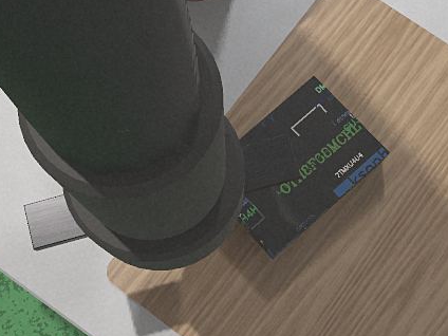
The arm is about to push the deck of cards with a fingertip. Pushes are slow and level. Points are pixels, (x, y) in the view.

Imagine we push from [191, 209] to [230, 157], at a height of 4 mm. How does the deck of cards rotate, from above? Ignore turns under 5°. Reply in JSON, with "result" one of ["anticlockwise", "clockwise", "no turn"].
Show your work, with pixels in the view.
In the view, it goes mostly up.
The center of mass is at [293, 167].
The push's line passes left of the center of mass.
Pushing up, left of the center of mass, turns it clockwise.
Answer: {"result": "clockwise"}
